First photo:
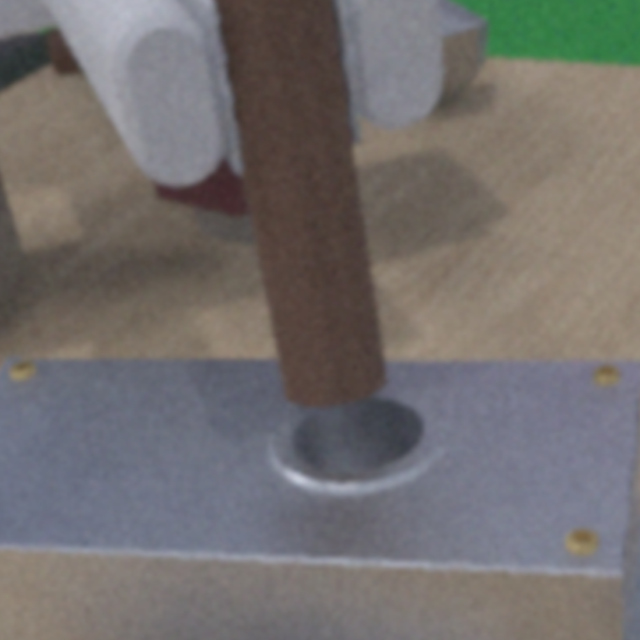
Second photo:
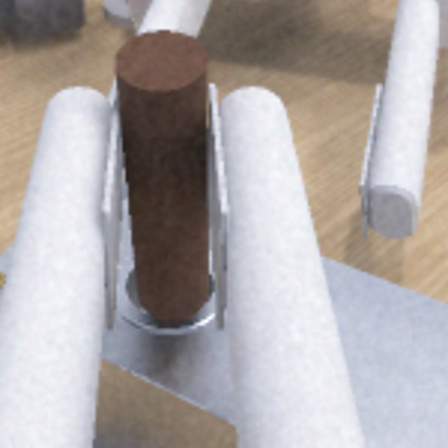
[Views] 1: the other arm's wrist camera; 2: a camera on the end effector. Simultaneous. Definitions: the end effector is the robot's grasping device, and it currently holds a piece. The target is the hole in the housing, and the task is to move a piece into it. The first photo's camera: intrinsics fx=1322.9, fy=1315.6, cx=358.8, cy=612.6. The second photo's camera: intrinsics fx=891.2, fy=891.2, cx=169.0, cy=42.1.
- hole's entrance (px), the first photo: (358, 433)
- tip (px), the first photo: (336, 387)
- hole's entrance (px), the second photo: (169, 284)
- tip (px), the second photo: (172, 289)
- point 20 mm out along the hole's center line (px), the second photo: (169, 215)
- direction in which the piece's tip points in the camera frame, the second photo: [0.03, 0.77, 0.64]
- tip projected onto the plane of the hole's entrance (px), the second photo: (172, 305)
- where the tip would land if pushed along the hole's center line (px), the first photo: (340, 414)
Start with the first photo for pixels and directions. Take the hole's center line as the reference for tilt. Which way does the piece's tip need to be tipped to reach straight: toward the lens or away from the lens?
Away from the lens, by 11°.
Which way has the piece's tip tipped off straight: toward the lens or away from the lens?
Toward the lens, by 11°.
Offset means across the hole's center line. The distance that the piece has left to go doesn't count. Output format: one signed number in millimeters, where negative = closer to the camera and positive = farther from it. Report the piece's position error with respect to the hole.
6.0
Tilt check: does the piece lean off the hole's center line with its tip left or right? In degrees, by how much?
1° right
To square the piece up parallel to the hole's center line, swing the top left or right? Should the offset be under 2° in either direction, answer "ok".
ok
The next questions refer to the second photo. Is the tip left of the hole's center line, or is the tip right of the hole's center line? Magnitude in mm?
0.7 mm right
